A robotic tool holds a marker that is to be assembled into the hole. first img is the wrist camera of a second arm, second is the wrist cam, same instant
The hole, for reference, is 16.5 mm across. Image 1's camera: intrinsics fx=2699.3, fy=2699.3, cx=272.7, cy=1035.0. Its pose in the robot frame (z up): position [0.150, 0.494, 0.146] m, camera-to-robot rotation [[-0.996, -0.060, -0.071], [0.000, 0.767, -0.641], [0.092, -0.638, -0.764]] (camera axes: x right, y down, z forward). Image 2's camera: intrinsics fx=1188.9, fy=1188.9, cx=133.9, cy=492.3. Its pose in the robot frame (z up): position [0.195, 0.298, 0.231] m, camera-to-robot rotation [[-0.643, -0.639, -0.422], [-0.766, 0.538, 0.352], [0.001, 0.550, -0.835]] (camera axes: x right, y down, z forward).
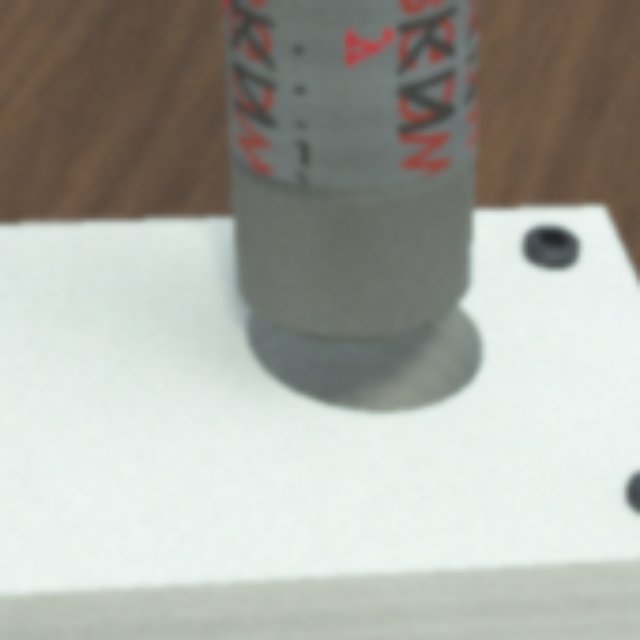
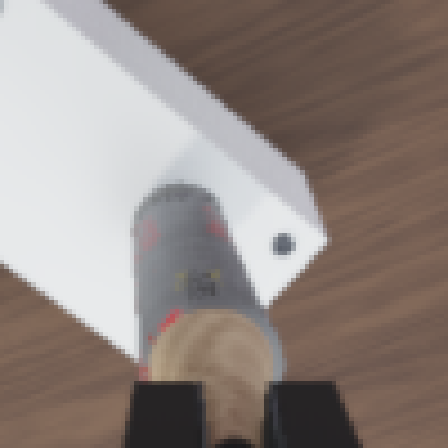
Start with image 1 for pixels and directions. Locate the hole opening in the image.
(365, 338)

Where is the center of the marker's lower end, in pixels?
(354, 291)

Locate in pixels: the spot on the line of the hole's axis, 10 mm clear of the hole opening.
(383, 211)

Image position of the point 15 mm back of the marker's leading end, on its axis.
(352, 75)

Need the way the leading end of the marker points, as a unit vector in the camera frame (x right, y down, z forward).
[0.03, 0.73, 0.69]

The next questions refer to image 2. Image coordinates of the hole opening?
(179, 229)

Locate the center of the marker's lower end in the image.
(177, 230)

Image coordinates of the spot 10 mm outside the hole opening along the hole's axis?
(182, 251)

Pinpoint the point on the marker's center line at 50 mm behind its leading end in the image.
(196, 306)

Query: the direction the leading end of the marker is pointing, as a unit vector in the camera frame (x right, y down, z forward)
[-0.01, -0.40, 0.92]

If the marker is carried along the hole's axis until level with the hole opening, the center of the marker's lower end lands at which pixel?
(177, 223)

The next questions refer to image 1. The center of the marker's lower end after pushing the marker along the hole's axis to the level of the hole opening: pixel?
(348, 334)

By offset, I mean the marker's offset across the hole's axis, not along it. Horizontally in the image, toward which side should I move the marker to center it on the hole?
The right.

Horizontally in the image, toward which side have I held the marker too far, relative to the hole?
The left.

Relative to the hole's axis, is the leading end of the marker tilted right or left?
Right

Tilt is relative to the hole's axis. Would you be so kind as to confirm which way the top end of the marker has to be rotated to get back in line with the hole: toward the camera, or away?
Toward

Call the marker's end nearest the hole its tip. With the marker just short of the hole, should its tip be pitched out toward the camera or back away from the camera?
Back away from the camera
